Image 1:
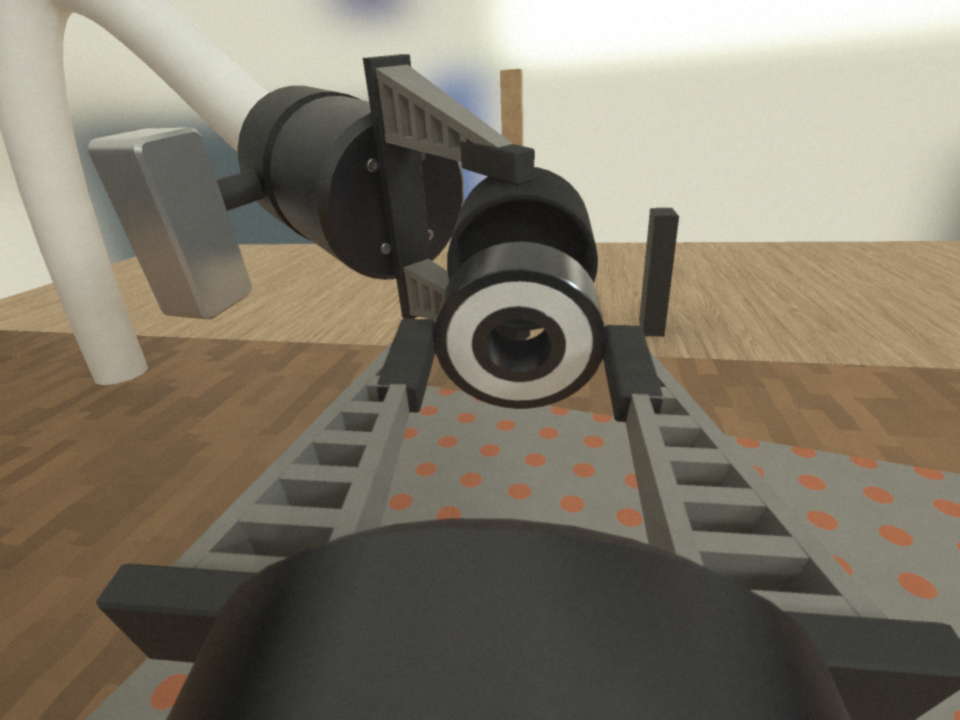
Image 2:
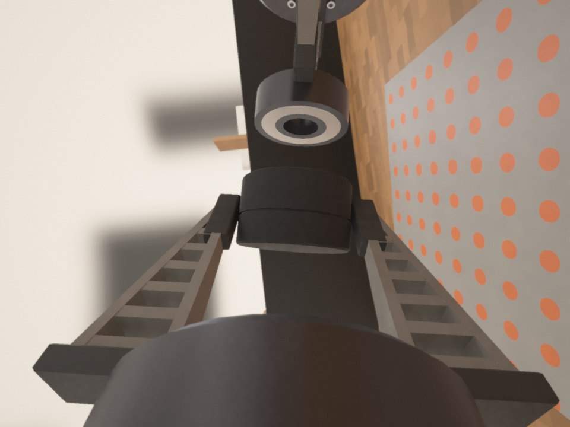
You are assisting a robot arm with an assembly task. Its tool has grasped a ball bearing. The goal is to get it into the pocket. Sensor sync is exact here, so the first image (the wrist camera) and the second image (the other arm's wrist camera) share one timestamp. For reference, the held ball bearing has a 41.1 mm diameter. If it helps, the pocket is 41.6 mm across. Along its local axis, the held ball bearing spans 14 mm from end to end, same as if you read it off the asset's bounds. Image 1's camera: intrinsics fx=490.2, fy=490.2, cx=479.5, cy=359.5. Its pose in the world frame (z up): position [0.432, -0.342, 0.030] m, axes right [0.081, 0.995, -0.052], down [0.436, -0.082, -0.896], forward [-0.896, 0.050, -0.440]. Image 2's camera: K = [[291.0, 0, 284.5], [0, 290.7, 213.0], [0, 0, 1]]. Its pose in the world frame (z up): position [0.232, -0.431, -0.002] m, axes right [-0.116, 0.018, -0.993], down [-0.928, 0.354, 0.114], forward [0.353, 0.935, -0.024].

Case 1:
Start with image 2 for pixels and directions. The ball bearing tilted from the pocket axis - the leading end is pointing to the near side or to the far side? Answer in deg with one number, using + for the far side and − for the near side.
0
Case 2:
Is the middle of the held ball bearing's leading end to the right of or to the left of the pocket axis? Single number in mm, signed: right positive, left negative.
0.0
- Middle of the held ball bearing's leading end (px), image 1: (519, 315)
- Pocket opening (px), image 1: (521, 269)
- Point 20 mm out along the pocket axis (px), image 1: (520, 302)
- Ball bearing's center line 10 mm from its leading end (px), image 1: (518, 337)
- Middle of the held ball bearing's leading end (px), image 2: (300, 127)
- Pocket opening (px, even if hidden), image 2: (296, 185)
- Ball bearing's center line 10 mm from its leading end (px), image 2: (302, 106)
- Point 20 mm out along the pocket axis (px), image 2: (299, 141)
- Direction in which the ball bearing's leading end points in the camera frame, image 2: [-0.07, 0.98, -0.19]
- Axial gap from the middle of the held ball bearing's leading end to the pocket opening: 26.7 mm
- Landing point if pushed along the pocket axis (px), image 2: (296, 185)
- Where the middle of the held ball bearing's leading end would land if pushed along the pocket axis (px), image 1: (521, 269)
